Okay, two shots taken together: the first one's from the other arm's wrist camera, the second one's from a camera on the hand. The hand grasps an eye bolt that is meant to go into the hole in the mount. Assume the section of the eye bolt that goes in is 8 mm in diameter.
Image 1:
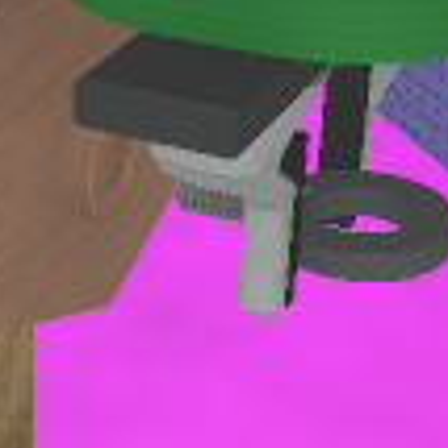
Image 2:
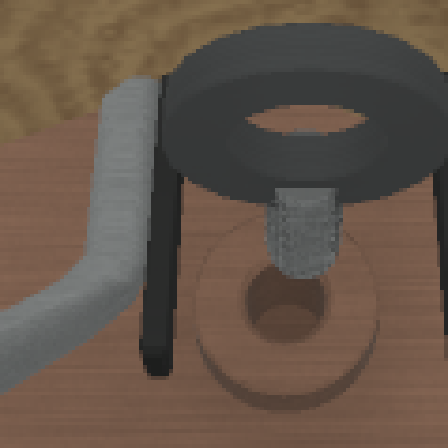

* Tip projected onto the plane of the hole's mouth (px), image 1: (115, 168)
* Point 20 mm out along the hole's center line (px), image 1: (241, 187)
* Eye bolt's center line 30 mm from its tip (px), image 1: (380, 228)
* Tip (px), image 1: (186, 185)
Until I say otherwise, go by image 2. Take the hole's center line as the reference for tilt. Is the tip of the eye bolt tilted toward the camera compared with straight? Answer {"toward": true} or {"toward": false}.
{"toward": false}
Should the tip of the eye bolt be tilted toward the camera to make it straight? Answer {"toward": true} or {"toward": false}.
{"toward": true}
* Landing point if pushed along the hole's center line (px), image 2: (303, 291)
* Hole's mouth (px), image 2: (285, 298)
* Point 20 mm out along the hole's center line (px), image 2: (282, 216)
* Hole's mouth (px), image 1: (121, 159)
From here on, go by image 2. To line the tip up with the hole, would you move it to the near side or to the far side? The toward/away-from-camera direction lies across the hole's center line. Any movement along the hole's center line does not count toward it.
Near side
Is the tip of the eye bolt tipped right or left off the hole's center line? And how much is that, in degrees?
Left, 1 degree
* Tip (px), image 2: (303, 244)
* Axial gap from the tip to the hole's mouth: 12 mm
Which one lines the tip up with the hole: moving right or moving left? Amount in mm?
Left, 2 mm
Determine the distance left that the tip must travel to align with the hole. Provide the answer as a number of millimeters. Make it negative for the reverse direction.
+2
